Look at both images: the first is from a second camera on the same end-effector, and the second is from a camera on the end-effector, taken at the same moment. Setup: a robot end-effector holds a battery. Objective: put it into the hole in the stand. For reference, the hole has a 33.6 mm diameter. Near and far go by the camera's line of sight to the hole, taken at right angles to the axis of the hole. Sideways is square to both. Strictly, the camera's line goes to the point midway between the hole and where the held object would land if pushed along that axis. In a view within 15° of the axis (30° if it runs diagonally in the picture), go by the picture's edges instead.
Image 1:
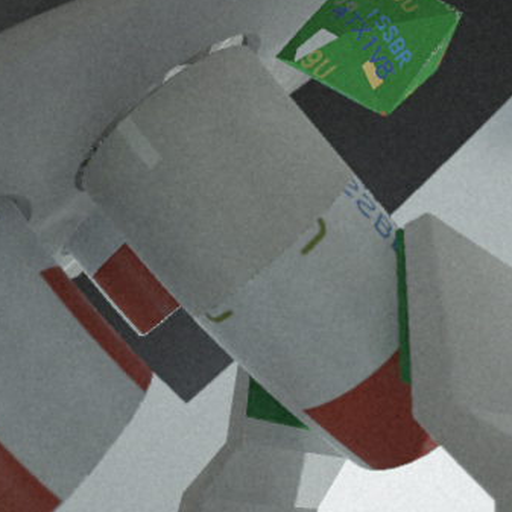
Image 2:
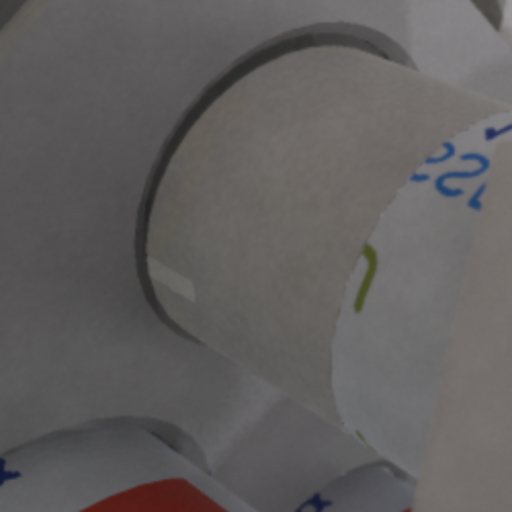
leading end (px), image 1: (166, 117)
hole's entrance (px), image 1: (169, 114)
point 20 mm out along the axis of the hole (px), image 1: (250, 214)
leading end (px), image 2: (301, 192)
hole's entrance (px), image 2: (307, 184)
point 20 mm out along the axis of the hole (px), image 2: (445, 250)
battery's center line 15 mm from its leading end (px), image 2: (401, 241)
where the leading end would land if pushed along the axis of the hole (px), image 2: (299, 191)
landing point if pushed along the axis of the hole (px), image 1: (165, 116)
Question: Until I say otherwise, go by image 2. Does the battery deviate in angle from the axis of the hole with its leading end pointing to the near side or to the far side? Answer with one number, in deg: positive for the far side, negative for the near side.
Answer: 1
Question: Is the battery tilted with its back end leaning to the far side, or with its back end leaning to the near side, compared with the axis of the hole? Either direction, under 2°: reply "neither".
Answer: neither
